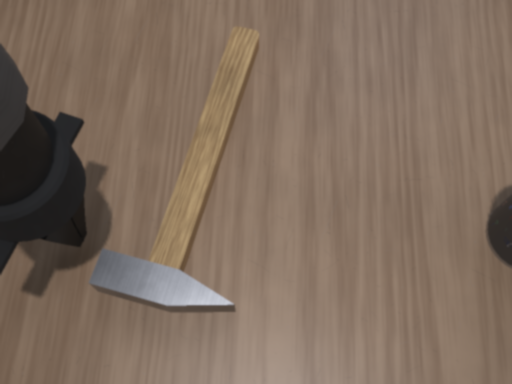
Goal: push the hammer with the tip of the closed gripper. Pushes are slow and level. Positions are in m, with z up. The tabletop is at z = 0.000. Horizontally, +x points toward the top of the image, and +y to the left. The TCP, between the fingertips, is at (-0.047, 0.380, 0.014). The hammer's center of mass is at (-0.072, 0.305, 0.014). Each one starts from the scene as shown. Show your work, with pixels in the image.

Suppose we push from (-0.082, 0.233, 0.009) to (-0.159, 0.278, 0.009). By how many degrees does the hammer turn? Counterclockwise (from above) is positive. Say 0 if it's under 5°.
Center of mass: (161, 265)
Path: (249, 280) to (190, 376)
Looking along the push, its line passes 0.068 m left of the center of mass.
Pushing on the left turns it clockwise.
Answer: -43

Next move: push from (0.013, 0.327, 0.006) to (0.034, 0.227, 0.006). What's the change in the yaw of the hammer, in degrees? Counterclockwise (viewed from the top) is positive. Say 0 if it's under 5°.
Center of mass: (161, 265)
Path: (144, 177) to (255, 156)
Looking along the push, its line passes 0.087 m left of the center of mass.
Pushing on the left turns it clockwise.
Answer: -28

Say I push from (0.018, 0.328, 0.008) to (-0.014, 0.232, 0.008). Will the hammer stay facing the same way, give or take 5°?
Center of mass: (161, 265)
Path: (143, 170) to (250, 203)
Looking along the push, its line passes 0.078 m left of the center of mass.
Pushing on the left turns it clockwise.
Answer: No

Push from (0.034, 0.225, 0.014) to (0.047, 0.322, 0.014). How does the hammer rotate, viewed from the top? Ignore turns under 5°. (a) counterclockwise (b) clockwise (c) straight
Center of mass: (161, 265)
Path: (258, 151) to (151, 138)
Looking along the push, its line passes 0.116 m right of the center of mass.
Pushing on the right turns it counterclockwise.
Answer: a

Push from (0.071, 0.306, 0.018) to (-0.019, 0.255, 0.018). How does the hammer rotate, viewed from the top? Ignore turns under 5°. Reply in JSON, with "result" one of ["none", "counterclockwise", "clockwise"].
Center of mass: (161, 265)
Path: (169, 113) to (223, 205)
Looking along the push, its line passes 0.070 m left of the center of mass.
Pushing on the left turns it clockwise.
Answer: {"result": "clockwise"}

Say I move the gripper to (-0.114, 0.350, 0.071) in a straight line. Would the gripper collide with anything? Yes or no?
Path of the gripper's tip: (74, 237) to (81, 302)
Height above the table: 0.014 m to 0.071 m
Nothing is in the way.
Answer: No

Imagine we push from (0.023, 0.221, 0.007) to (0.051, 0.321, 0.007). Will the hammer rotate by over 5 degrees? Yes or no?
Center of mass: (161, 265)
Path: (262, 166) to (153, 138)
Looking along the push, its line passes 0.114 m right of the center of mass.
Pushing on the right turns it counterclockwise.
Answer: Yes

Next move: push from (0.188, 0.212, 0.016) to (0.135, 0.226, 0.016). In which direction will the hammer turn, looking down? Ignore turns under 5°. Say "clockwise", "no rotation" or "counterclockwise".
Center of mass: (161, 265)
Path: (271, 14) to (257, 57)
Looking along the push, its line passes 0.025 m left of the center of mass.
The fingertip meets that side 67° from head-on, so it slides along it, and the force ends up near the center of mass.
Answer: no rotation
